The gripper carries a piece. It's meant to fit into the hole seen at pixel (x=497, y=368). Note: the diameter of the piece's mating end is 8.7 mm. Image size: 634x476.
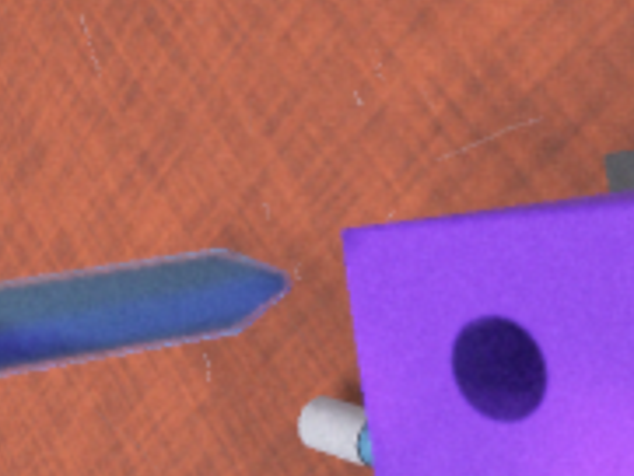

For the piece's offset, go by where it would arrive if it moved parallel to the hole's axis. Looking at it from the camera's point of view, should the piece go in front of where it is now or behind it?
front
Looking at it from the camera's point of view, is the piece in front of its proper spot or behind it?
behind
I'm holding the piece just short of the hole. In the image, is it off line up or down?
up
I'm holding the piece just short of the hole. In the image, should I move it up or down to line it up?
down
